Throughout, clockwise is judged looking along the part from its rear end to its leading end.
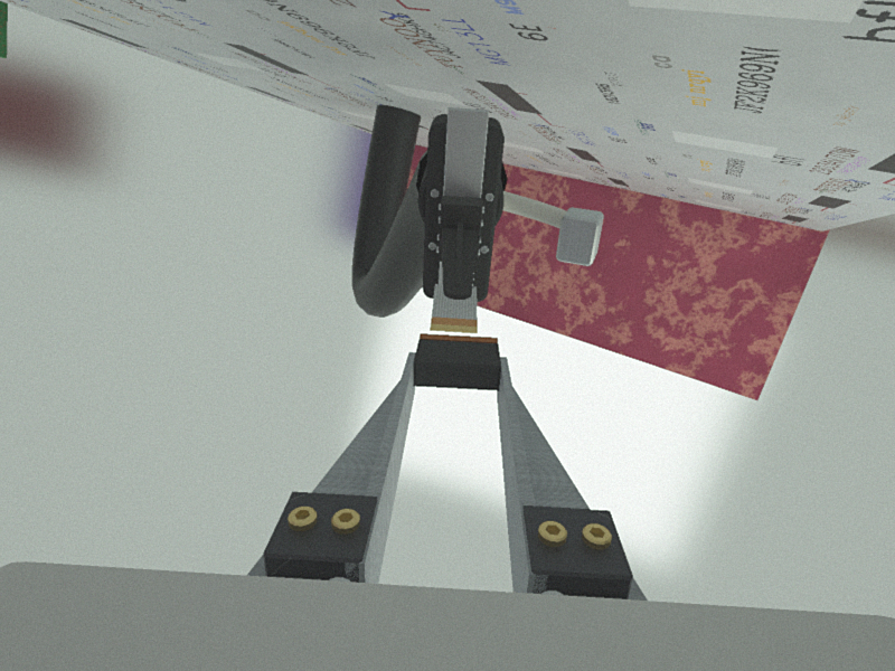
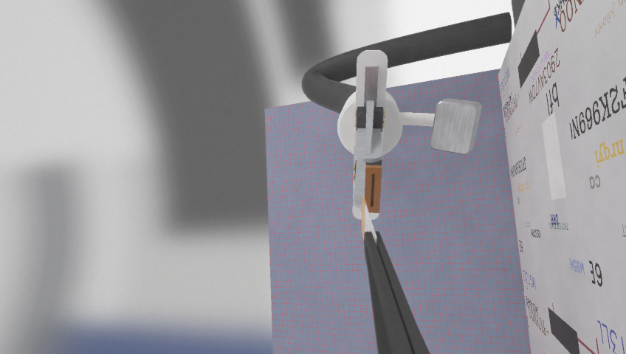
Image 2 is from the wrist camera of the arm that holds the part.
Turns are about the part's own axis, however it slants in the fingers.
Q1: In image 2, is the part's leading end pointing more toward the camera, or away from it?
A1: Away
